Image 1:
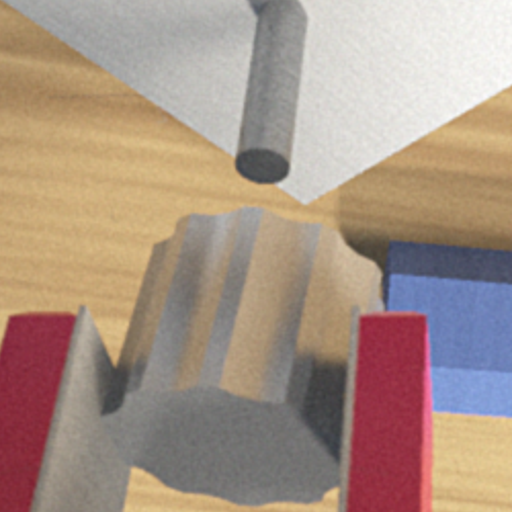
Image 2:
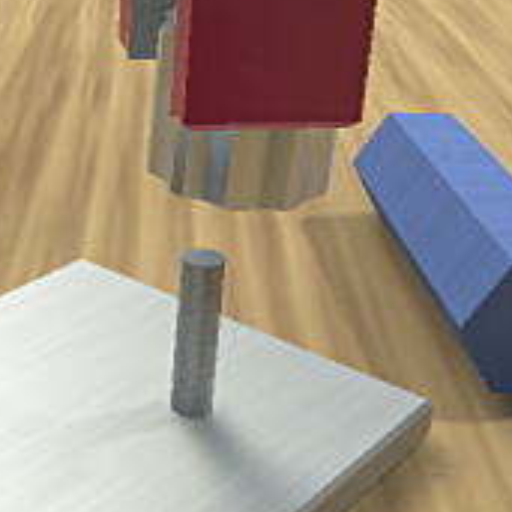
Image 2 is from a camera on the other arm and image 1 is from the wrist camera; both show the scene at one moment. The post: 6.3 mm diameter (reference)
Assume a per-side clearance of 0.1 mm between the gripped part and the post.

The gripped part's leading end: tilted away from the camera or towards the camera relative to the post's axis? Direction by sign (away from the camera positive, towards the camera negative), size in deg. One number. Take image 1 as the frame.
-2

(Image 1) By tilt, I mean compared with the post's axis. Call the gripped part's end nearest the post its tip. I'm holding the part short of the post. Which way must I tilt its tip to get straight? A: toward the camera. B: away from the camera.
B

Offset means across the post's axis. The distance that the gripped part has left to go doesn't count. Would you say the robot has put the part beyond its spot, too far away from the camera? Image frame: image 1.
Yes

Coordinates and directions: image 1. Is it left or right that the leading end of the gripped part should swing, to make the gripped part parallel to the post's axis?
left

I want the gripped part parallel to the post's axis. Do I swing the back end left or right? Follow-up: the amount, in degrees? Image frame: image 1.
right, 5°

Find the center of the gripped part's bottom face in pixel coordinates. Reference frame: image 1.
x=269, y=280

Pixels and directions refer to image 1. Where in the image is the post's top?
x=262, y=166

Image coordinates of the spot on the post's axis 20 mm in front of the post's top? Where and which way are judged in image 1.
x=242, y=311

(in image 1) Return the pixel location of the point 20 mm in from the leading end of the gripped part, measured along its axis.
x=232, y=441

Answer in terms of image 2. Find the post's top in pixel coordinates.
x=203, y=257

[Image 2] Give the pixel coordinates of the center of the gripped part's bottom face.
x=236, y=169

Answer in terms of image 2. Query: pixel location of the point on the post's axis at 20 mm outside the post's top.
x=214, y=127

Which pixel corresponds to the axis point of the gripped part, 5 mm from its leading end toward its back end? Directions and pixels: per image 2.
x=240, y=137

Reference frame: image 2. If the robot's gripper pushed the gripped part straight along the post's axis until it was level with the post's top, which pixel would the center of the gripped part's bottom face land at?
x=229, y=251

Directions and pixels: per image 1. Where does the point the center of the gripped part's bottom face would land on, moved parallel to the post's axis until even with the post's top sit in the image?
x=280, y=190
